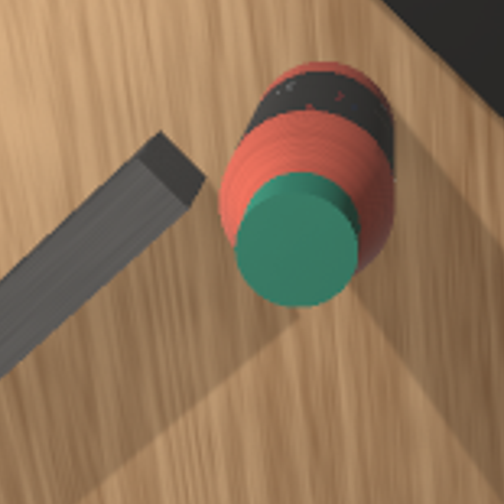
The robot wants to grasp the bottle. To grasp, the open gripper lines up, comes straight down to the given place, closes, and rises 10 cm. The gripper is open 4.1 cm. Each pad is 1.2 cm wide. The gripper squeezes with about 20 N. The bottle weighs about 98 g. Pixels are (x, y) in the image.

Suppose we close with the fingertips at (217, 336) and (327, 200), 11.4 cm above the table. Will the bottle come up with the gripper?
No.
